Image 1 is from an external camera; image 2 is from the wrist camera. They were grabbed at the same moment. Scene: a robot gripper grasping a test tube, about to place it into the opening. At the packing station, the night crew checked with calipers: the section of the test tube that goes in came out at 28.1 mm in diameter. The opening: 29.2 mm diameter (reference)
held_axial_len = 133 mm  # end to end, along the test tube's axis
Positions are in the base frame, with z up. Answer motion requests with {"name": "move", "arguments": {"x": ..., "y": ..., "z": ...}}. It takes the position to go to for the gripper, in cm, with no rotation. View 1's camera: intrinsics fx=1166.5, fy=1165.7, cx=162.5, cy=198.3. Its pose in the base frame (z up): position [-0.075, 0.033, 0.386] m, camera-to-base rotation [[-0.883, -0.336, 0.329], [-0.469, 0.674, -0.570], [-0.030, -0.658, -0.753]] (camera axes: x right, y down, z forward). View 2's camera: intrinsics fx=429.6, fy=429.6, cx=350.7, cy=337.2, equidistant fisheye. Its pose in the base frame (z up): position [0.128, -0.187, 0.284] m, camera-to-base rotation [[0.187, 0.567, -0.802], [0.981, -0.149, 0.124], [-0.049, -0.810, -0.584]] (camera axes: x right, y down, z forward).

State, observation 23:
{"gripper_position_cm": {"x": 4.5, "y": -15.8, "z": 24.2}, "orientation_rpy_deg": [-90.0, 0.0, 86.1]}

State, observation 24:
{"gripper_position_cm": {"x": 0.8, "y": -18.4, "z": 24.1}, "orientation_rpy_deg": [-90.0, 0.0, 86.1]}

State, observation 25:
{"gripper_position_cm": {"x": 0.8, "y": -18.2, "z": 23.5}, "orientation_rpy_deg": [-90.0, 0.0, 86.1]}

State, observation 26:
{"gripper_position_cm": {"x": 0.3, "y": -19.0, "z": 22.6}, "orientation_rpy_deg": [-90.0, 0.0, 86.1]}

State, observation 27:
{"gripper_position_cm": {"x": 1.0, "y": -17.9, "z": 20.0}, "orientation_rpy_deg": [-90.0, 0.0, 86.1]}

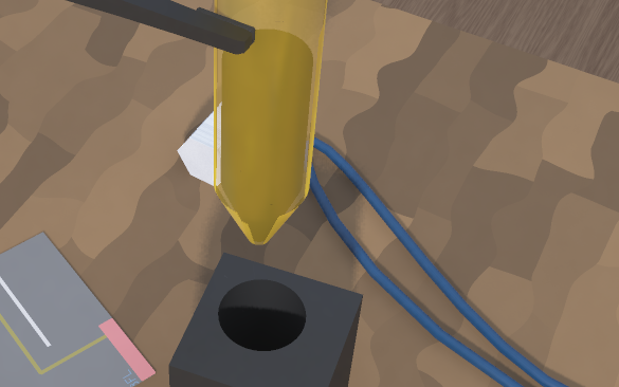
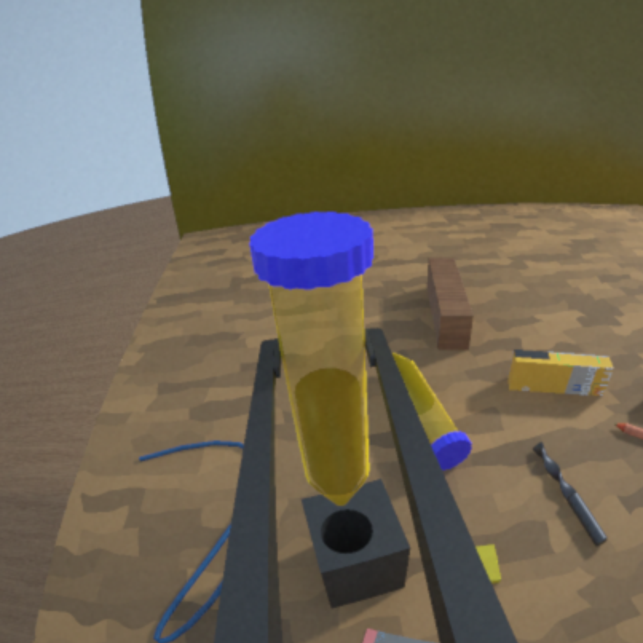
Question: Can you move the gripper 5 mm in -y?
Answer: {"name": "move", "arguments": {"x": 1.0, "y": -18.4, "z": 20.0}}

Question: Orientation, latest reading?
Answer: [-90.0, 0.0, 86.1]

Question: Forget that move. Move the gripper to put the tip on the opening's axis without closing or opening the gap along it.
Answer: {"name": "move", "arguments": {"x": 0.7, "y": -17.8, "z": 20.0}}
